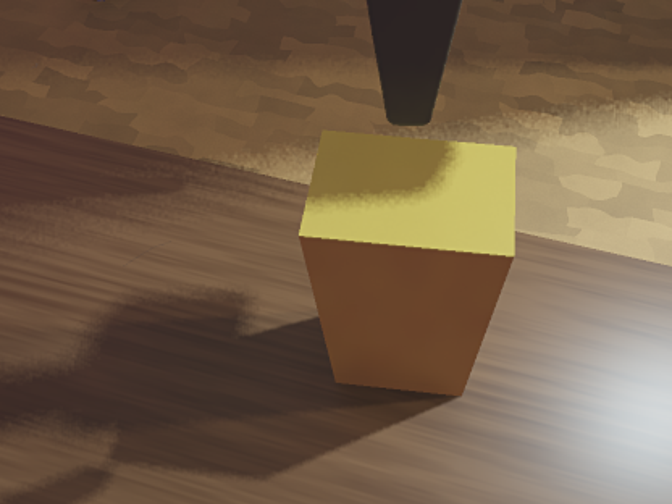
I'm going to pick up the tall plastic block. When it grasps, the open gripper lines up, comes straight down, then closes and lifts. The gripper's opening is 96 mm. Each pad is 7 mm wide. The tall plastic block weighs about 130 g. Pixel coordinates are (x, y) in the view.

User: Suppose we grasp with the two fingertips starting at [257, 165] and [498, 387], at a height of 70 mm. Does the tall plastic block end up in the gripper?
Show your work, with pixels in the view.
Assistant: Way in: clear.
The fingers overlap it by 27 mm from their tips.
They meet a corner or a slope.
That's too steep for friction to hold.
Answer: No.
